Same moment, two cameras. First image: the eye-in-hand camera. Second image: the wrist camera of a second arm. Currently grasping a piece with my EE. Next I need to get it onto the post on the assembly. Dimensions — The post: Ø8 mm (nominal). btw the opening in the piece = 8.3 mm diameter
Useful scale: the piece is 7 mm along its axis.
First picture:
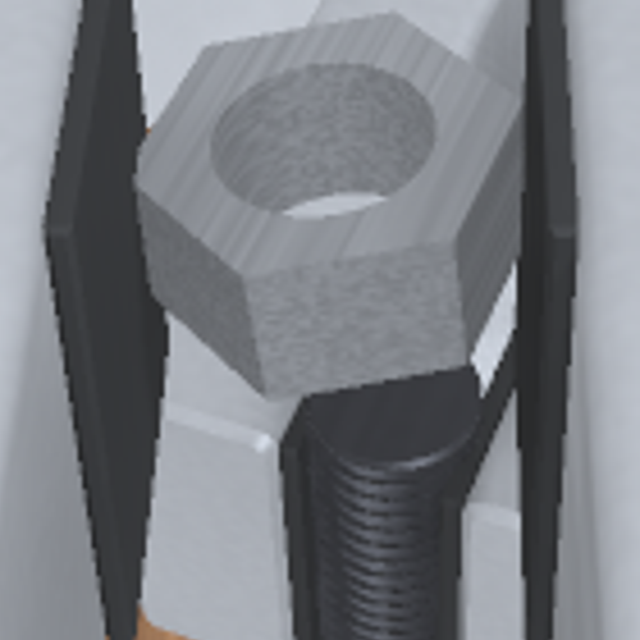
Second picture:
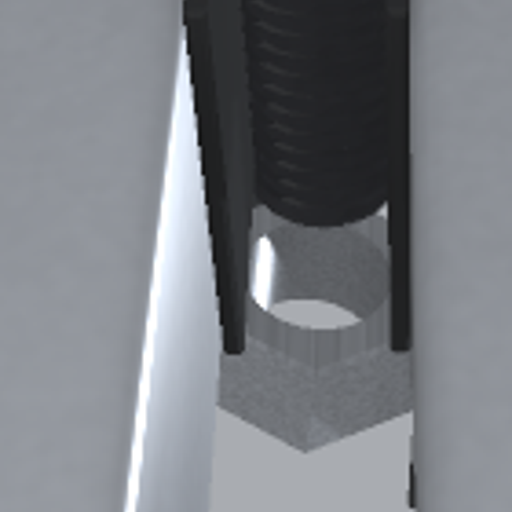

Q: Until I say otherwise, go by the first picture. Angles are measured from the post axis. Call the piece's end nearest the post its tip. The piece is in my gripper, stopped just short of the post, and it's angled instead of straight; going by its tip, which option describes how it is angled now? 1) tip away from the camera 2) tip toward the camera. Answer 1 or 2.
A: 2

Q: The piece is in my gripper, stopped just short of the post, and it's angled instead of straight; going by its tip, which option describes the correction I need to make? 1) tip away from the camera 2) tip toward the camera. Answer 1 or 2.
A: 1

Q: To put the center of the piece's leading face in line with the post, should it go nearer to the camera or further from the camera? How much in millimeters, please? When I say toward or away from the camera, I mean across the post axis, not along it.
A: 2.3 mm further

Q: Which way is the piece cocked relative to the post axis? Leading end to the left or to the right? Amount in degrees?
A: 5° right

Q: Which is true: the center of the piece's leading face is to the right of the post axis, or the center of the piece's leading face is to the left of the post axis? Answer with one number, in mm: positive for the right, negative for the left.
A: -1.9
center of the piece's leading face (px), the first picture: (343, 268)
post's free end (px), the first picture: (393, 392)
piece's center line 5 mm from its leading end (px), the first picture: (328, 173)
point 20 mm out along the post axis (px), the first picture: (389, 72)
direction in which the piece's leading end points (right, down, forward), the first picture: [0.12, 0.69, 0.72]
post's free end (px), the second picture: (326, 173)
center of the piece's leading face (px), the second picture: (318, 273)
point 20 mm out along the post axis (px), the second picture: (338, 401)
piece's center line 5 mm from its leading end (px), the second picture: (310, 331)
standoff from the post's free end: 11.5 mm
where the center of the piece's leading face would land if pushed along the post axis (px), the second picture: (309, 133)
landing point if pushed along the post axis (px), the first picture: (350, 437)
